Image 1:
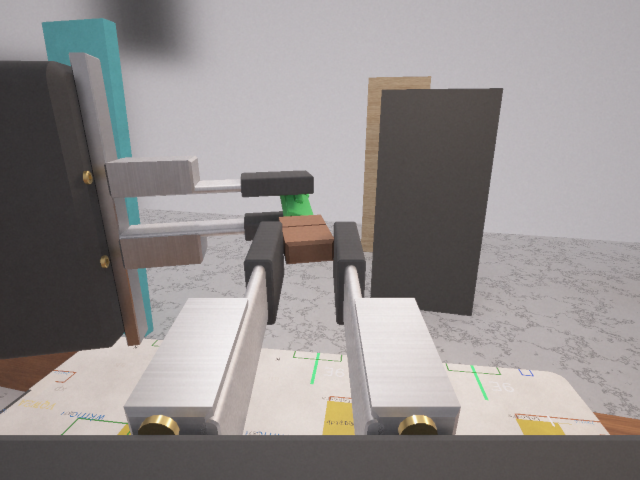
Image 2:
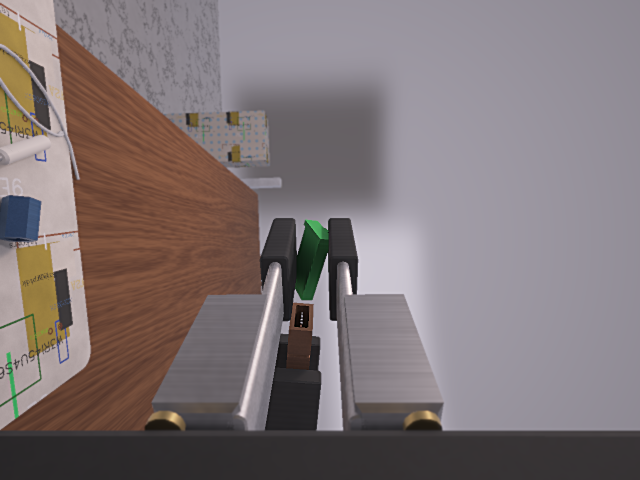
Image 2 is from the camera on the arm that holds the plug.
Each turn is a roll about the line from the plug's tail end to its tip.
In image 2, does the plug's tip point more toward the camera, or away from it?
Away
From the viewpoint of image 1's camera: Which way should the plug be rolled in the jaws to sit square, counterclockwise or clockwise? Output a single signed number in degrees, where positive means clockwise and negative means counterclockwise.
-23
